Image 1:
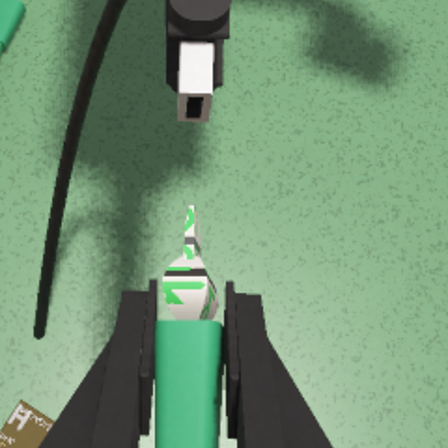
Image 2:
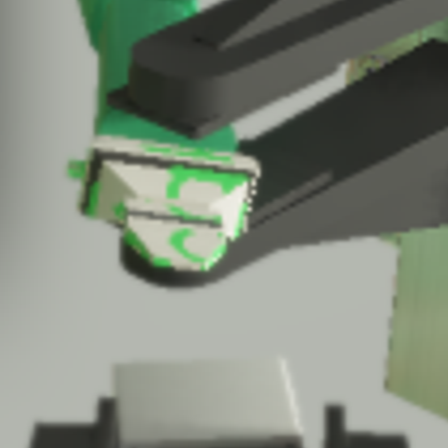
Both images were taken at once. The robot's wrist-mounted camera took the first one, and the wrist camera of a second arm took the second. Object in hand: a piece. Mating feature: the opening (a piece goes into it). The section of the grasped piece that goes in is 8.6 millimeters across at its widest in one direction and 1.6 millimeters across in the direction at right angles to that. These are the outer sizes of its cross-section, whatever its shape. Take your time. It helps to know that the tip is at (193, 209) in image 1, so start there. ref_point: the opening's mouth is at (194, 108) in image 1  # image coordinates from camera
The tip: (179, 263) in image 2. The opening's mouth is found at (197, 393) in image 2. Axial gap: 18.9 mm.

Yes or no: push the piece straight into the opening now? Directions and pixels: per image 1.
No. Turn the piece 10° clockwise, as seen from its rear end. Then slide it straight in.

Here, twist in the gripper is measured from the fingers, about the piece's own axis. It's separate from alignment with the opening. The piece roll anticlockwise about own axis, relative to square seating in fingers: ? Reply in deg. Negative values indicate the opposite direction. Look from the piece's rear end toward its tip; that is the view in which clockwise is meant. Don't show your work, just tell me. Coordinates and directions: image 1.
8
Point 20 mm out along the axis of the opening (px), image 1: (191, 215)
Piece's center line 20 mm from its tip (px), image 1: (190, 330)
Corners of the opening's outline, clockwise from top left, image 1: (187, 96), (203, 97), (200, 118), (185, 118)
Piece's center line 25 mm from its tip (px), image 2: (159, 135)
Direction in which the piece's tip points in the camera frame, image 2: [0.09, 0.32, -0.94]
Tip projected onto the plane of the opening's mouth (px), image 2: (199, 389)
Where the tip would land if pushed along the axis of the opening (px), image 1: (196, 107)
